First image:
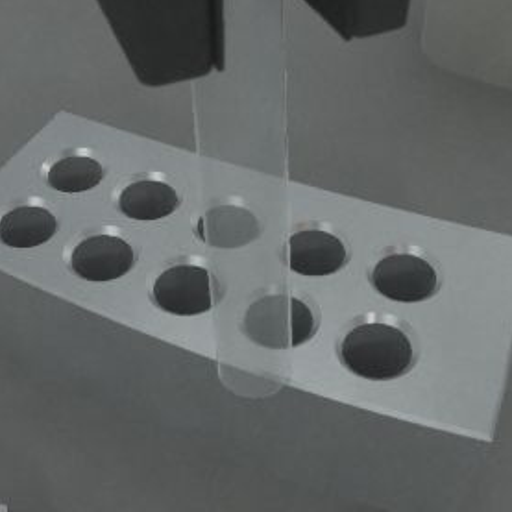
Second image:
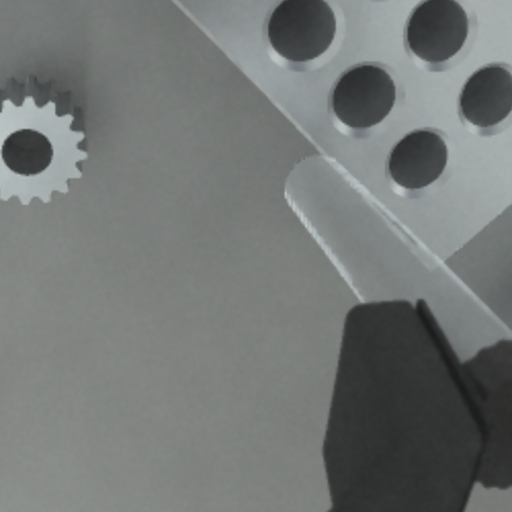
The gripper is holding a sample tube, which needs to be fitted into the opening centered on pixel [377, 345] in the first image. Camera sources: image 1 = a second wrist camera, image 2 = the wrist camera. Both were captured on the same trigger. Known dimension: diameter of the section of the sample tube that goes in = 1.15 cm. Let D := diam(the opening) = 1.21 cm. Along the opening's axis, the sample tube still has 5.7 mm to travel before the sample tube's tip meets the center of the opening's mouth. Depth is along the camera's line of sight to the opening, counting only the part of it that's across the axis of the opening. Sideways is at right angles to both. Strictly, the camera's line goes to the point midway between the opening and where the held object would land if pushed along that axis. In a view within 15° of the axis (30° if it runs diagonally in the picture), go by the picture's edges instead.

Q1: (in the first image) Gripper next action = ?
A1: Swing the sample tube's back end 4° to the right and 9° toward the viewer, pivoting on its tip. Move the sample tube 19 mm to the right and 12 mm away from the viewer. Then guide it straight in.
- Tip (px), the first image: (255, 373)
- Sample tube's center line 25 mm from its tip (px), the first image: (248, 253)
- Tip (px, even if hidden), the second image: (314, 184)
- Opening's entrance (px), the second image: (421, 163)
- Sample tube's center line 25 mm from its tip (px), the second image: (359, 235)
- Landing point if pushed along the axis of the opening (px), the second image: (306, 169)
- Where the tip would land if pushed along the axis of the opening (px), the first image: (255, 392)

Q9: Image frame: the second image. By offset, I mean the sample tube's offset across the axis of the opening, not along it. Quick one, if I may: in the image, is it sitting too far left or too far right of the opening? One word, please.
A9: left

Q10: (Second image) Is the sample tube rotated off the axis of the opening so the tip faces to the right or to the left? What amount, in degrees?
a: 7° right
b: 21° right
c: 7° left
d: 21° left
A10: c

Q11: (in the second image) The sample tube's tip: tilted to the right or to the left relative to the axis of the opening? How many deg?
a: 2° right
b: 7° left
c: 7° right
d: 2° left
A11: b
